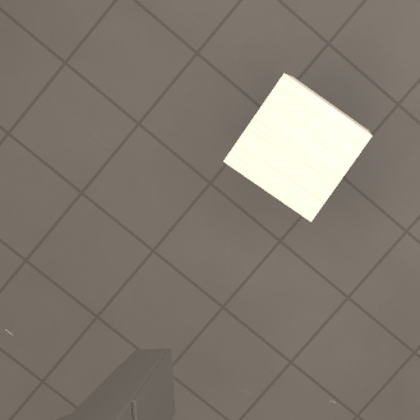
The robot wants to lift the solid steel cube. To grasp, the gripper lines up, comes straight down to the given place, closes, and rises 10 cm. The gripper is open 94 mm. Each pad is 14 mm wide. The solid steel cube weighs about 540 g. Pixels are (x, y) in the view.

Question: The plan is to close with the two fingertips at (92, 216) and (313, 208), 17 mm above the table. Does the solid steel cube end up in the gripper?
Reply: No
